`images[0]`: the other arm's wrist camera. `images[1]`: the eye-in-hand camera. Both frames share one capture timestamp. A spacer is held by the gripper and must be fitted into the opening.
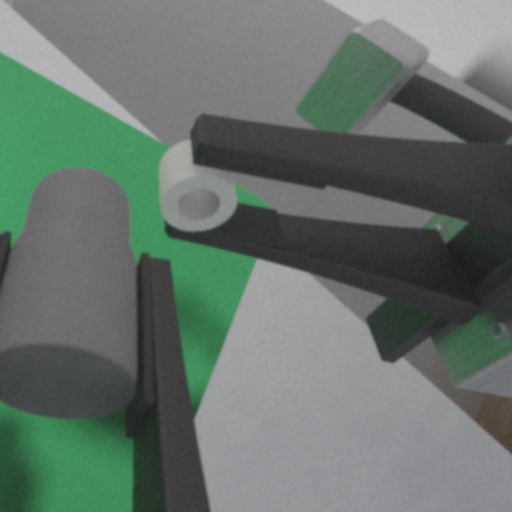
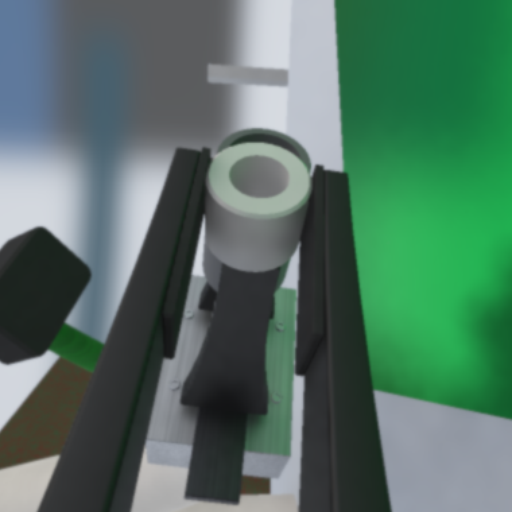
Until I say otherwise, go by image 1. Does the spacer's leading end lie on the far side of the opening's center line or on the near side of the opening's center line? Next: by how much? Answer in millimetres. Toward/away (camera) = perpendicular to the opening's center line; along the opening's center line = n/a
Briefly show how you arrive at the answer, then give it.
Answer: Image 1: leading end at (198, 205), opening at (80, 208)
Image 2: leading end at (252, 231), opening at (264, 158)
Let g be the gap along the axis, d the offset away from image 1's camera, and s the offset to the right in image 1
s ≈ 33.1 mm
In image 1 it looks 5.2 mm out along the axis: 0.65 g - 0.74 d + 0.16 s = 5.2
In image 2 it looks 0.4 mm across the axis (right is positive): 0.98 d - 0.2 s = 0.4
Solving: g = 8.0 mm, d = 7.2 mm
=> Far side, 7.2 mm
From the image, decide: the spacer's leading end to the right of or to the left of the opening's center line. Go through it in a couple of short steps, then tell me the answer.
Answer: Leading end at (198, 205), opening at (80, 208)
Gap along the axis ≈ 8.3 mm
Pushed straight in, it lands at (201, 224)
Its miss has a component of 120.9 px right
Scale that way ≈ 3.65 px/mm
Offset = 120.9 / 3.65 = 33.1 mm
=> Right
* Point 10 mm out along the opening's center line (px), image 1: (82, 186)
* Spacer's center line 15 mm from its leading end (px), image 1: (193, 172)
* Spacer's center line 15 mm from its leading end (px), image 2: (258, 185)
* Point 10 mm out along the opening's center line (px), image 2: (269, 131)
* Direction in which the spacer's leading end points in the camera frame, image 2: [-0.10, 0.71, 0.70]
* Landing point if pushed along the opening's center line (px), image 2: (248, 253)
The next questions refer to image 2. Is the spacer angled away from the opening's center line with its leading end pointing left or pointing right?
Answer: Right
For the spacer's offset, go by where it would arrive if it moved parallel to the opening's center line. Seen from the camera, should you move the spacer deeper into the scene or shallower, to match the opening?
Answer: Deeper
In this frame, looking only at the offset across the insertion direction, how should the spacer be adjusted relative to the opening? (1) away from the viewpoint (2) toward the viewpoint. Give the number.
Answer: 1
